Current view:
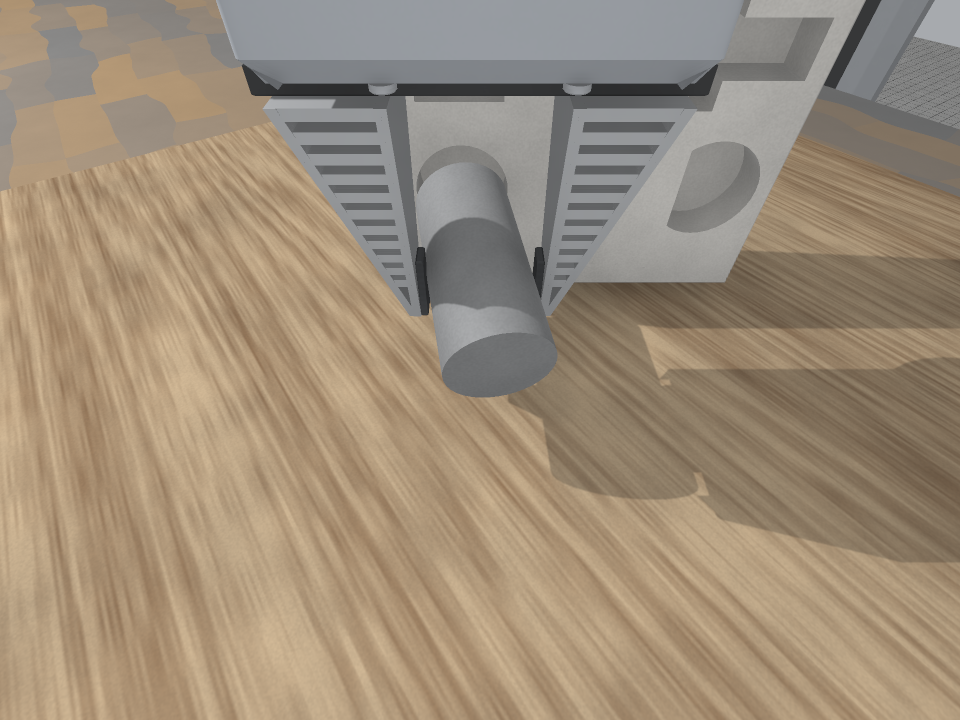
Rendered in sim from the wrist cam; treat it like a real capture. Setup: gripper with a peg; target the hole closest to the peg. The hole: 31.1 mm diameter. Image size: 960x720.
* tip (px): (461, 203)
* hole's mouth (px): (462, 190)
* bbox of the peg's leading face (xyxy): [415, 162, 506, 238]
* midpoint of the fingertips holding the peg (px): (479, 308)
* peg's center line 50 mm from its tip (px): (489, 321)
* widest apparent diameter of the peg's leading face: 91 px
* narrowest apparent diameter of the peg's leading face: 74 px
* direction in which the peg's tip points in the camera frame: [-0.17, -0.83, 0.54]
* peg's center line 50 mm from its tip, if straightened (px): (456, 306)

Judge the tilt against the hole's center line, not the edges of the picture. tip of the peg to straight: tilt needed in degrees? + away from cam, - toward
+7°

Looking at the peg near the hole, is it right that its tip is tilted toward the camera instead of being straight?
Yes

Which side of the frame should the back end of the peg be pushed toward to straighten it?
Left

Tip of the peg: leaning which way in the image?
Left
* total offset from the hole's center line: 0.1 mm
